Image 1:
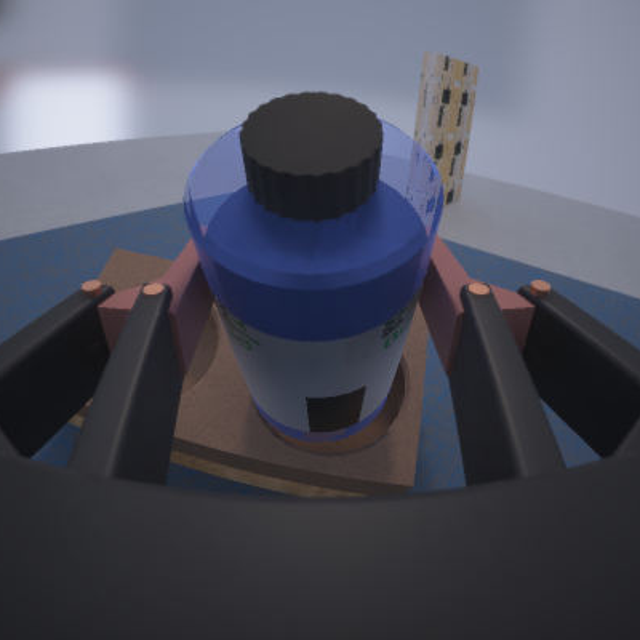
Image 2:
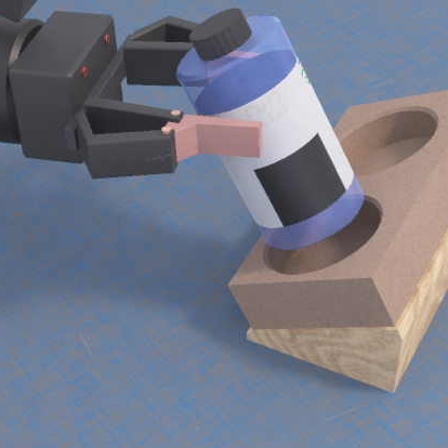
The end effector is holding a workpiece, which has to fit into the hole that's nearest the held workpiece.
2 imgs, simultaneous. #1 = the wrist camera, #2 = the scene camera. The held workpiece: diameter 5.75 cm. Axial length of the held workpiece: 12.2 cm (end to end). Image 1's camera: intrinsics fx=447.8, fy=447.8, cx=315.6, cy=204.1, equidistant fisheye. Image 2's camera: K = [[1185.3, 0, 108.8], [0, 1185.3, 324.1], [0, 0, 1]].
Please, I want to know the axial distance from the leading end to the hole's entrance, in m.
0.007 m
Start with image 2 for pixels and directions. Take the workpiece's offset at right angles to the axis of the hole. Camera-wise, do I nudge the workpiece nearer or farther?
nearer
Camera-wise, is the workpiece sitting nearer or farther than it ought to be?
farther
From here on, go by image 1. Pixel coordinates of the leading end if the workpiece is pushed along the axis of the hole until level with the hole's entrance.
(319, 383)
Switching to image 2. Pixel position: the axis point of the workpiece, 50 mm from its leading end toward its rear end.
(276, 142)
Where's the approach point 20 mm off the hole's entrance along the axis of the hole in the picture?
(307, 204)
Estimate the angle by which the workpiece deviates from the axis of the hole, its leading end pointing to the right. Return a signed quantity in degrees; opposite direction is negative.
1
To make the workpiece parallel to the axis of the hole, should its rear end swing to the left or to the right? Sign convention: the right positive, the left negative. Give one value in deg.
1
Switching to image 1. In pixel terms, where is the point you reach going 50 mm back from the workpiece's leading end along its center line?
(317, 316)
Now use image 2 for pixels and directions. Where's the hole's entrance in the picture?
(321, 233)
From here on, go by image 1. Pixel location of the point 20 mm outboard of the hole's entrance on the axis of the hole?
(331, 359)
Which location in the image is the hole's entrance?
(330, 379)
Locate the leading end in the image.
(319, 377)
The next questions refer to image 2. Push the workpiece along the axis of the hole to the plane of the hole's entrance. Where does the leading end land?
(320, 228)
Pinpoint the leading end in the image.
(315, 218)
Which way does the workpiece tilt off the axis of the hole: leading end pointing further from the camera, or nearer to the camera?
nearer
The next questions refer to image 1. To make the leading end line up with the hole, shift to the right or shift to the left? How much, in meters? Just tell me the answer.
right, 0.004 m
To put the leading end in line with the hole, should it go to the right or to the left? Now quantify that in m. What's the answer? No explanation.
right, 0.004 m
